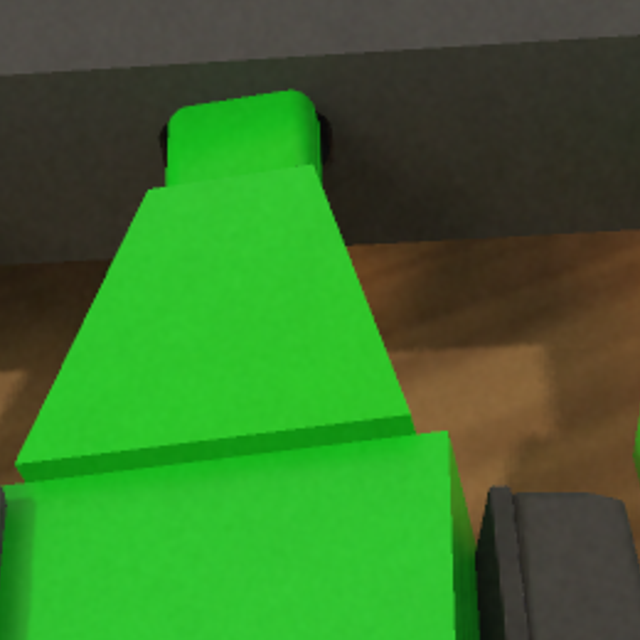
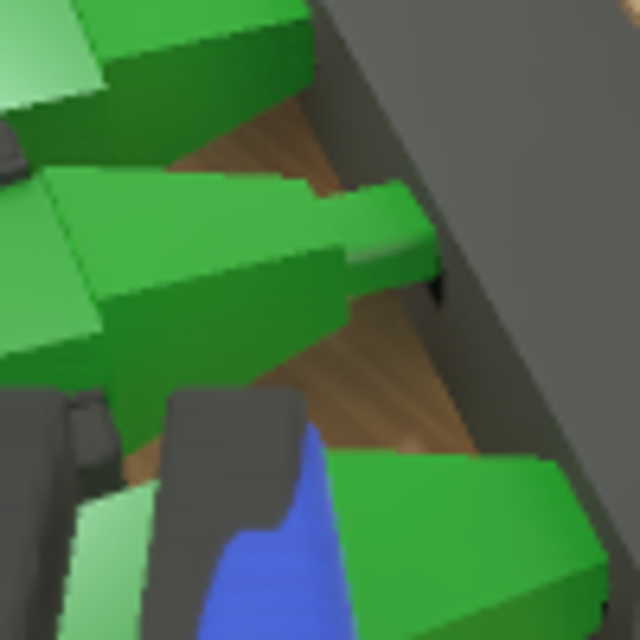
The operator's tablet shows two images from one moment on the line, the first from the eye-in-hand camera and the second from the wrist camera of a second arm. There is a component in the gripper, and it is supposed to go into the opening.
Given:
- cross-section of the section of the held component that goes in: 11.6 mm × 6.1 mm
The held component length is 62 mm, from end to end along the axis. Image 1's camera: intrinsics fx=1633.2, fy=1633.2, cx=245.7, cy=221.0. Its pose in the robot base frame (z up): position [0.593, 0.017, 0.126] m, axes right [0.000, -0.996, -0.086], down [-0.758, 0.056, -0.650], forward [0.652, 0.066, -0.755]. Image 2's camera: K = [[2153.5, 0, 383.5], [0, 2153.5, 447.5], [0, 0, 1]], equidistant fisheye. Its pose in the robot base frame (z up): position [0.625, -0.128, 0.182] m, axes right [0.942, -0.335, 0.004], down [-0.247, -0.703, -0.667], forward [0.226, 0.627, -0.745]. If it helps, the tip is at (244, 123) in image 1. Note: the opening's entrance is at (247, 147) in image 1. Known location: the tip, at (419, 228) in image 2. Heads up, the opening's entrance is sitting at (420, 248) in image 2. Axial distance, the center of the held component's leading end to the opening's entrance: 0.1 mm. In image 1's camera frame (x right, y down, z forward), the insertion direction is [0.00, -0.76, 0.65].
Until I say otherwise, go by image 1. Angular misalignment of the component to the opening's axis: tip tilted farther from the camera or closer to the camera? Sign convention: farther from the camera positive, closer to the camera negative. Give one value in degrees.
0
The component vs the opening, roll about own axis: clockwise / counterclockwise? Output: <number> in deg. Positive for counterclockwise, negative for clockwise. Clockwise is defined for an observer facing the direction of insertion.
+8
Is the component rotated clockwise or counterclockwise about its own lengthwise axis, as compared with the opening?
counterclockwise
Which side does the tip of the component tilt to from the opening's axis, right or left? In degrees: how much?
0°
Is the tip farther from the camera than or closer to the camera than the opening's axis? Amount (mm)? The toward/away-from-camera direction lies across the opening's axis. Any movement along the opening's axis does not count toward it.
2.9 mm closer
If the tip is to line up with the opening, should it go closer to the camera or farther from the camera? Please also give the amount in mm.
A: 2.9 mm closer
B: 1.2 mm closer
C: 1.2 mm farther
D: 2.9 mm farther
D
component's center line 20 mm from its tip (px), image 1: (244, 324)
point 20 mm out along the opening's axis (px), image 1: (247, 347)
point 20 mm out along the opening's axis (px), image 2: (235, 292)
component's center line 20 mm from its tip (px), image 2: (233, 272)
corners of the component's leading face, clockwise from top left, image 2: (400, 177), (437, 233), (439, 280), (402, 223)
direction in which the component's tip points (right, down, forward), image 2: [0.94, -0.25, 0.23]
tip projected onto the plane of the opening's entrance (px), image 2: (420, 227)
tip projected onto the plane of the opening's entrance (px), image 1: (244, 122)
